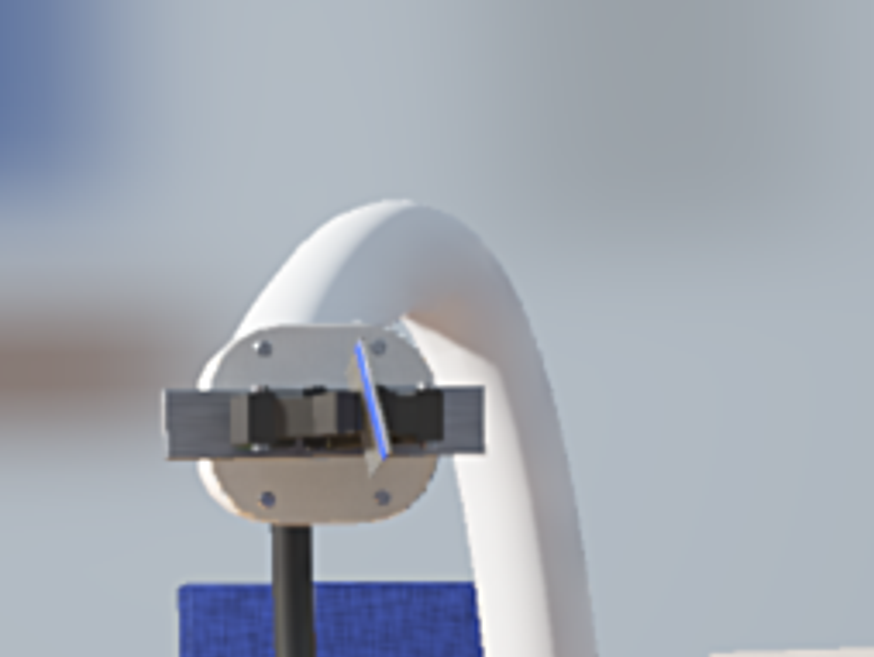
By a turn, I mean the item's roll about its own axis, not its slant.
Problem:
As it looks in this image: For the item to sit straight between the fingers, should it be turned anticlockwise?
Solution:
No

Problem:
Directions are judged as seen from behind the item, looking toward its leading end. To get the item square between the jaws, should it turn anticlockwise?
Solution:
Yes
